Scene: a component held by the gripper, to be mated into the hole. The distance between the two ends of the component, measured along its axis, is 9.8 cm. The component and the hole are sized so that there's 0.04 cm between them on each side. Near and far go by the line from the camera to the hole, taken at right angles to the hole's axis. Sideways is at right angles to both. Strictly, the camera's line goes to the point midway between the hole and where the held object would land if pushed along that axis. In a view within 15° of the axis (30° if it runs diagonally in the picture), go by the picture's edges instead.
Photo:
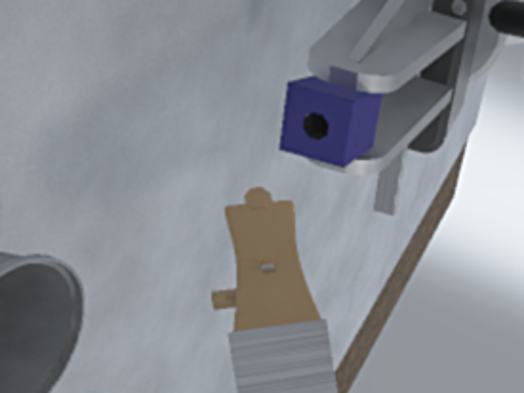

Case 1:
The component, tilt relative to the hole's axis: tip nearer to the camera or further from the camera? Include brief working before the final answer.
Tip at [258, 199]
50 mm back along its center line: [278, 330]
If it were straight, that would be at [123, 283]
The difference has a component of 82.3 px nearer to the camera
At about 6.38 px/mm, that's 82.3 / 6.38 = 12.9 mm
Its rear end leans asin(12.9 / 50) = 15° that way, so its tip points further from the camera
So: further

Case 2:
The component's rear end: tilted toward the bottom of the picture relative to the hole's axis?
yes

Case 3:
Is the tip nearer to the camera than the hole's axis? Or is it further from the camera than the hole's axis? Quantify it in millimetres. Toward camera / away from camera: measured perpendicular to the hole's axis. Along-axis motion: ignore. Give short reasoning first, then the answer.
Tip at [258, 199], hole at [315, 126]
Gap along the axis ≈ 27.9 mm
Pushed straight in, it lands at [301, 171]
Its miss has a component of 35.4 px further from the camera
Scale that way ≈ 4.1 px/mm
Offset = 35.4 / 4.1 = 8.6 mm
So: further, 8.6 mm

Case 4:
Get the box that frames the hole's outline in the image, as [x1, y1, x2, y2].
[302, 112, 328, 140]

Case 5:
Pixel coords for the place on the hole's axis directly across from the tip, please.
[273, 146]
